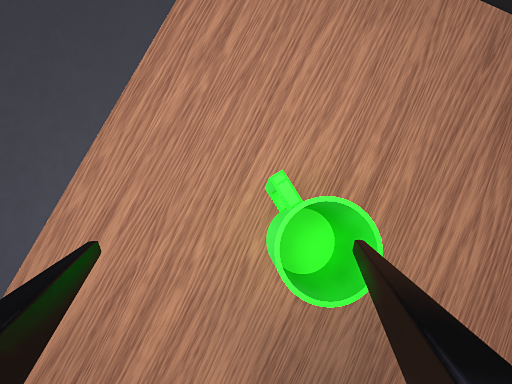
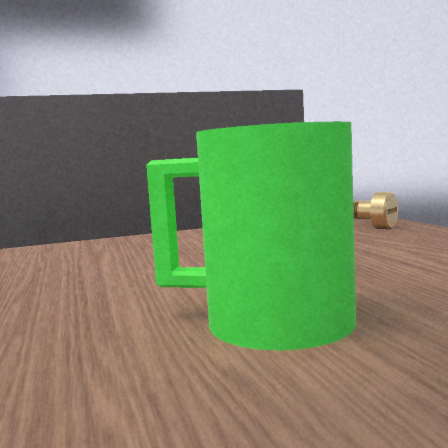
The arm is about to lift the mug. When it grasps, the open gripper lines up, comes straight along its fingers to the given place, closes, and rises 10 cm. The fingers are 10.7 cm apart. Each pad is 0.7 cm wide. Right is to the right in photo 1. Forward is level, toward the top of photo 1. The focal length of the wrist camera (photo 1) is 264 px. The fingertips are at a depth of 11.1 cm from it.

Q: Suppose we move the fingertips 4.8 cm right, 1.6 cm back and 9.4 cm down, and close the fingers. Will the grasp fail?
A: No.

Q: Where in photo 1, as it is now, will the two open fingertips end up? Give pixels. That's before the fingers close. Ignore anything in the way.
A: (231, 255) and (369, 255)

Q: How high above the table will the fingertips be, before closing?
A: 6.7 cm

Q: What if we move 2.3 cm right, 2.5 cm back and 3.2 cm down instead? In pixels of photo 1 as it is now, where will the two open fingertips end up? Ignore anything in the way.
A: (175, 287) and (374, 286)

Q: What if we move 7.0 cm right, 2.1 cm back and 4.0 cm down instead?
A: (262, 278) and (449, 276)
